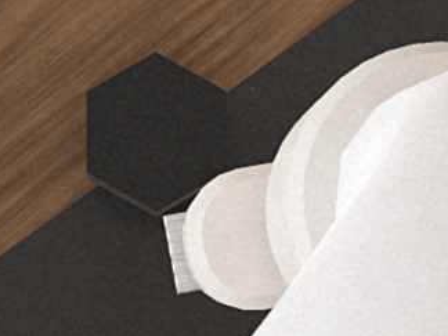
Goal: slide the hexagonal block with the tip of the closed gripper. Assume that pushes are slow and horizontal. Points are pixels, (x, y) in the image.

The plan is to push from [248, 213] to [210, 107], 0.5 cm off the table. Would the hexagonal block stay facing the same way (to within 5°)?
No.
